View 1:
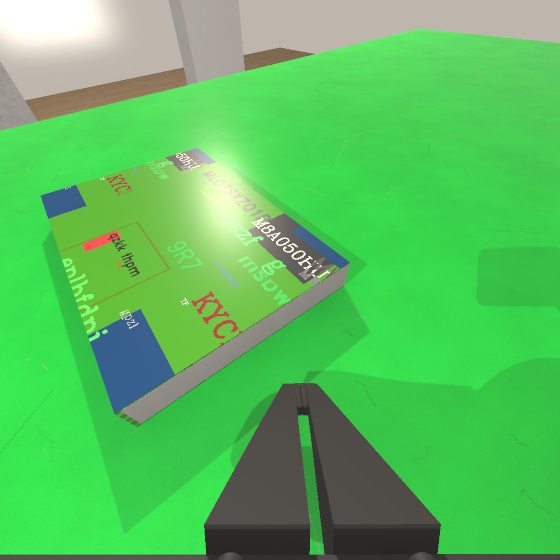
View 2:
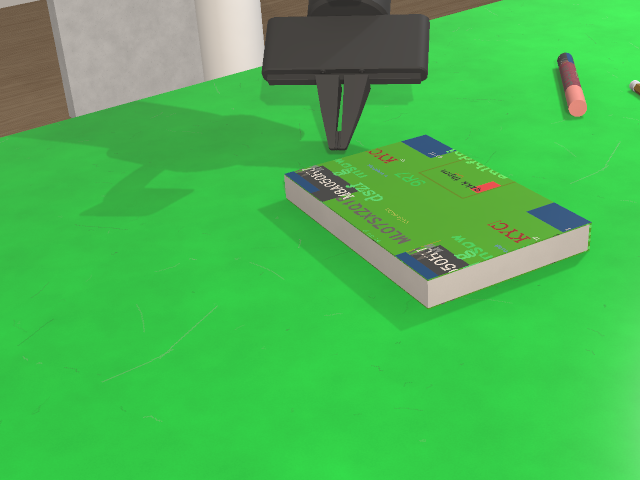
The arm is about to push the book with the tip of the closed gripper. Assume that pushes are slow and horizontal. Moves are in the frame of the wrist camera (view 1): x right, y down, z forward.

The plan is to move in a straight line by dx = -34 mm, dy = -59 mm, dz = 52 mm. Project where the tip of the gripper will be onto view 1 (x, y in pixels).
(240, 260)

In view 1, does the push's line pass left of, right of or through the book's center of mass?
Right of it

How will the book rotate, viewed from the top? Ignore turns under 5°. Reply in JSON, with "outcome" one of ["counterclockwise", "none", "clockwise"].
{"outcome": "counterclockwise"}

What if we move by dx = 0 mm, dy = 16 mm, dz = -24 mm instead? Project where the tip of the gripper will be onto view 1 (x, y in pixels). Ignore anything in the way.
(304, 459)

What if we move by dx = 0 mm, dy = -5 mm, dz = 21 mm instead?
(297, 361)
